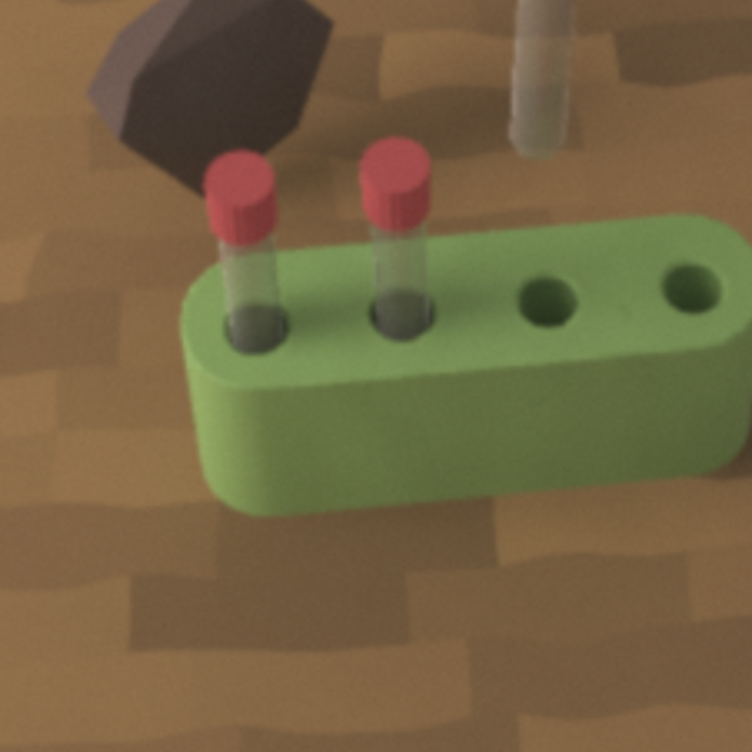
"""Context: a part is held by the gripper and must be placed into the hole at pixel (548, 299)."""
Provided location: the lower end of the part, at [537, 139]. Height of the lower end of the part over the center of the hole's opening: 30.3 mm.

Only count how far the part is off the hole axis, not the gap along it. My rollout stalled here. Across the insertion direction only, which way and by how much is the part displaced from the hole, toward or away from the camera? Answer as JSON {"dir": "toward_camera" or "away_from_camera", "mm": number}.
{"dir": "away_from_camera", "mm": 7.6}
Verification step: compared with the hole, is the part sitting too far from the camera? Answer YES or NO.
YES
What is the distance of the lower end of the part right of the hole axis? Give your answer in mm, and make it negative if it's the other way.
-2.0
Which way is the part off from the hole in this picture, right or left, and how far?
Left, 2.0 mm
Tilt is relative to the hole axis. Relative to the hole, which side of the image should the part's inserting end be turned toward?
Right
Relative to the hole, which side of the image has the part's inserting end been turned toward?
Left
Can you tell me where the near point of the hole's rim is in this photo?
[548, 325]
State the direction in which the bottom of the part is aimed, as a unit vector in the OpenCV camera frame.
[0.00, 0.69, 0.72]
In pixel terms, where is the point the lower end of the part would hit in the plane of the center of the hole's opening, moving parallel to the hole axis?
[536, 258]
